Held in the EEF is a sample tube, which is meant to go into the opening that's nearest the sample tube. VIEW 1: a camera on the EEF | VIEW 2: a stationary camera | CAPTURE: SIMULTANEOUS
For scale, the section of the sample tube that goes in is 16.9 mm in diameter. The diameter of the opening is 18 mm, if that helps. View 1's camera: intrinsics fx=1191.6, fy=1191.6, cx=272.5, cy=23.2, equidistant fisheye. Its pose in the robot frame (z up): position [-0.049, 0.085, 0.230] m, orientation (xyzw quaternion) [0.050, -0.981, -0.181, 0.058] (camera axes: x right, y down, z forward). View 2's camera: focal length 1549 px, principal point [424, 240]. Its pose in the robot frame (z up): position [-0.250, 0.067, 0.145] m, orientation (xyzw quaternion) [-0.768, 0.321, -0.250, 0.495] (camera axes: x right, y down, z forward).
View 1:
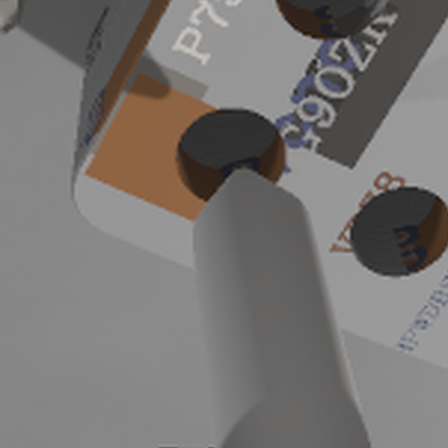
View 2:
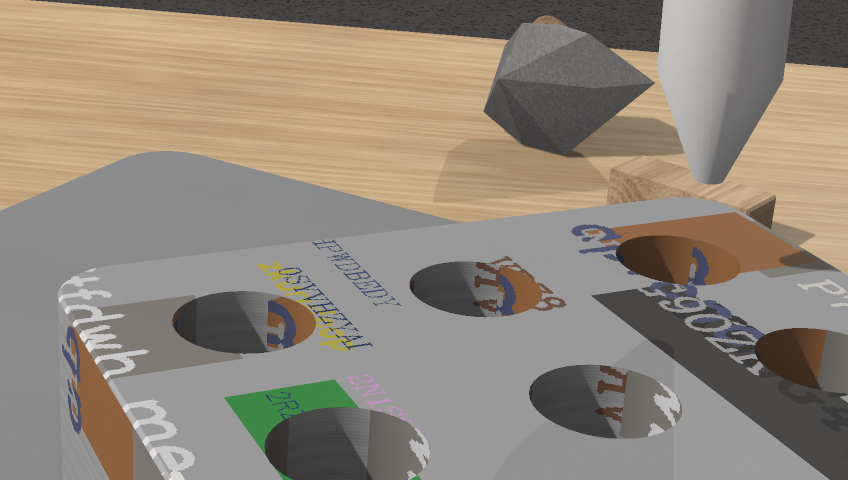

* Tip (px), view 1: [243, 180]
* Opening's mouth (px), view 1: [231, 158]
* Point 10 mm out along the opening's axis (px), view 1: [235, 188]
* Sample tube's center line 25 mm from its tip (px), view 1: [260, 275]
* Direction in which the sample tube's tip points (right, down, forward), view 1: [-0.11, -0.39, 0.91]
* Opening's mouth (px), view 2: [678, 259]
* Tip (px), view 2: [708, 179]
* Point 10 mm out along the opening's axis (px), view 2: [687, 194]
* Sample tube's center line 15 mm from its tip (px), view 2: [719, 75]
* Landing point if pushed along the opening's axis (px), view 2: [695, 267]
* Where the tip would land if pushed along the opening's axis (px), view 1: [236, 140]
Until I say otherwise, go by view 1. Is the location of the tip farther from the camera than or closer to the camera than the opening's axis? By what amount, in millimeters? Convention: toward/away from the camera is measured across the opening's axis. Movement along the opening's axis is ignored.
3.1 mm closer
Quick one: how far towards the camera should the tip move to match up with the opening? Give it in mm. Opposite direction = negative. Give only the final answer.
-3.1
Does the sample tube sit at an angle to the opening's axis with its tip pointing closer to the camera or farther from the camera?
Closer
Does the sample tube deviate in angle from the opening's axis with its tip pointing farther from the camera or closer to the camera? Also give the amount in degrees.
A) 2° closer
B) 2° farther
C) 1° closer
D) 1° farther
A
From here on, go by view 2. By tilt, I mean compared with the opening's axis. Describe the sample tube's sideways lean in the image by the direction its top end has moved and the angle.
Left, 2°
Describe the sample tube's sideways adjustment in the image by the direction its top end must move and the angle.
Right, 2°
